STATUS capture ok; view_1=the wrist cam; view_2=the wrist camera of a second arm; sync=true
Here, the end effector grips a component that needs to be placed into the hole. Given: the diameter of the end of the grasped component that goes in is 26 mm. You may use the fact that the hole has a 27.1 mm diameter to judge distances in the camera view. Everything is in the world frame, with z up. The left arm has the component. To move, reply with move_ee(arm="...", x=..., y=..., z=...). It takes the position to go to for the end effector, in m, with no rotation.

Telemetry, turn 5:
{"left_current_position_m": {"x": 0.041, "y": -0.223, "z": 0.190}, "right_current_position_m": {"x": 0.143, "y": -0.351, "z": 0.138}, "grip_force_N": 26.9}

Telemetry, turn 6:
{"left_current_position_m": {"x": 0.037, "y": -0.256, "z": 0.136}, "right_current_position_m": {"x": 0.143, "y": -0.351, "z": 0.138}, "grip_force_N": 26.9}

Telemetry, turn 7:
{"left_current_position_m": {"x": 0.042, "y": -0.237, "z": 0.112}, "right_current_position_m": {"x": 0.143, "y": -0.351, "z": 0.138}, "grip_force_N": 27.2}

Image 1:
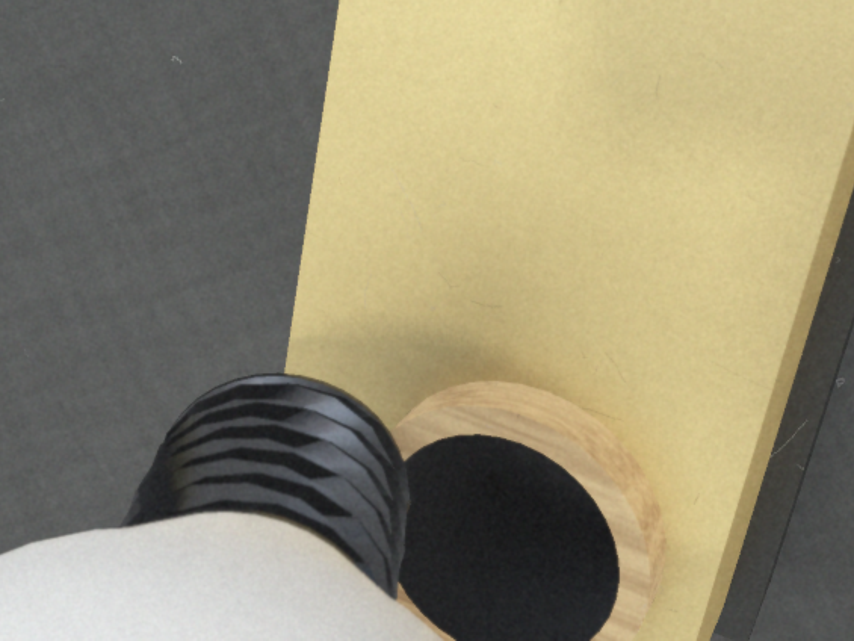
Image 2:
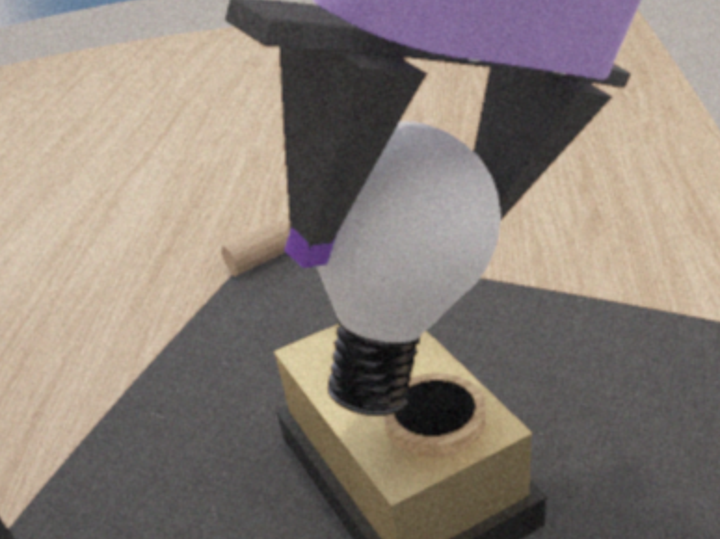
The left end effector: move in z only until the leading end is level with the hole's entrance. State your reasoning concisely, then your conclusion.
Now at {"x": 0.042, "y": -0.237, "z": 0.112}
Move by {"x": 0.000, "y": 0.000, "z": -0.011}
x: 0.042 + 0.000 = 0.042
y: -0.237 + 0.000 = -0.237
z: 0.112 - 0.011 = 0.101
Final answer: move_ee(arm="left", x=0.042, y=-0.237, z=0.101)
